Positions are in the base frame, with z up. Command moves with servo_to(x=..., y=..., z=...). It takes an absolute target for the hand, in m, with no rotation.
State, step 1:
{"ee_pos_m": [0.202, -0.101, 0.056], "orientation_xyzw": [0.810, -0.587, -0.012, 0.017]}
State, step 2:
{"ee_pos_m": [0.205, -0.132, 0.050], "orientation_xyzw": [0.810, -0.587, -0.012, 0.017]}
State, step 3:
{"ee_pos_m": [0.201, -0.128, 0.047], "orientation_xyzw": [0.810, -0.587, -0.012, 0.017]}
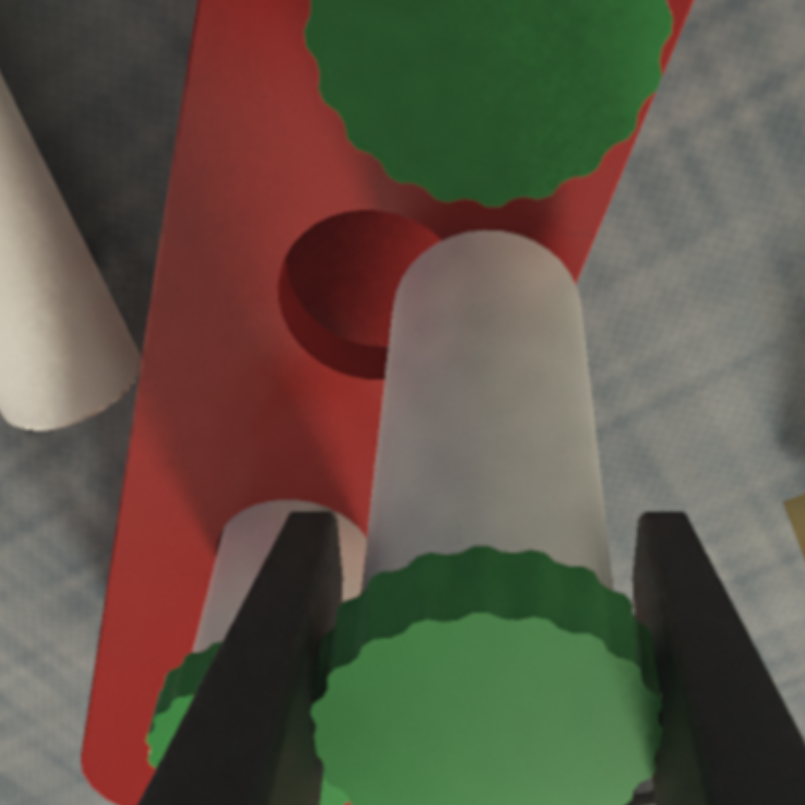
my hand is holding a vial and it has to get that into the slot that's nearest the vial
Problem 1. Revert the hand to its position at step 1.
servo_to(x=0.202, y=-0.101, z=0.056)
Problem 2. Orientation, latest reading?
[0.810, -0.587, -0.012, 0.017]
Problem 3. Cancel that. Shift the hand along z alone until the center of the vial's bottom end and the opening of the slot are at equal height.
servo_to(x=0.201, y=-0.128, z=0.043)
